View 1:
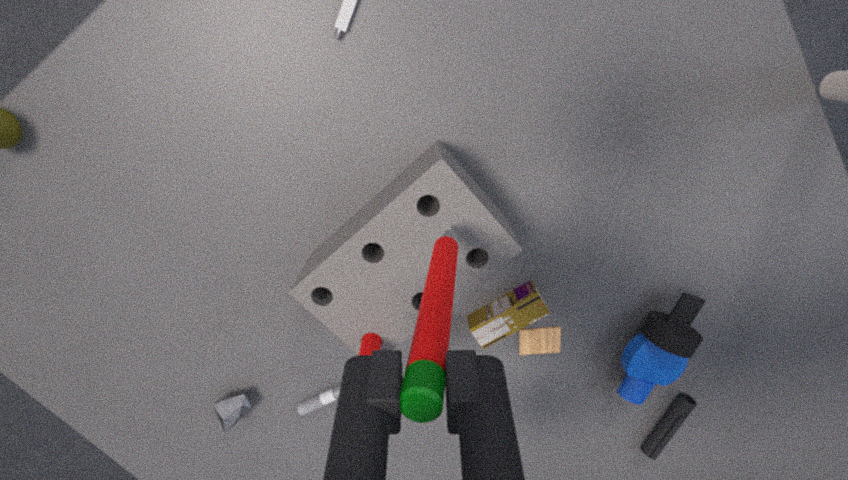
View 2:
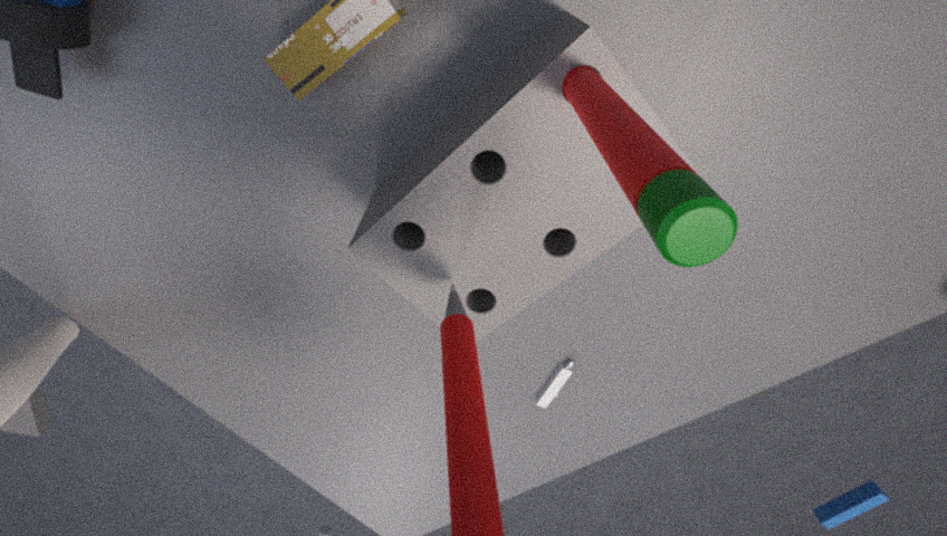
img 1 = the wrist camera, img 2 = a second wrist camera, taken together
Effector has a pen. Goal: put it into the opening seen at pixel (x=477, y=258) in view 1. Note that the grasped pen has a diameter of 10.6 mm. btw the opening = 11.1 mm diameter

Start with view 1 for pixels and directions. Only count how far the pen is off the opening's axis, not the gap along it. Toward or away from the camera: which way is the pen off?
Toward the camera

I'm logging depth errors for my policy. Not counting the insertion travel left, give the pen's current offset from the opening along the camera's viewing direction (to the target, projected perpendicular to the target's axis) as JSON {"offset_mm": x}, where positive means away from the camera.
{"offset_mm": -20.6}

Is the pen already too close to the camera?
Yes

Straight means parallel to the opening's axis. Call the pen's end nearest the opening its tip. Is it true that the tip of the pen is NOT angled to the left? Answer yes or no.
yes

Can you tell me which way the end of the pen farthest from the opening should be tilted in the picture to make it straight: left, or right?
Right

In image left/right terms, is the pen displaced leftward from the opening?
Yes

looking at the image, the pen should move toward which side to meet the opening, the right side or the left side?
the right side

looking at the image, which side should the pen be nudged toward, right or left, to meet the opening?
right
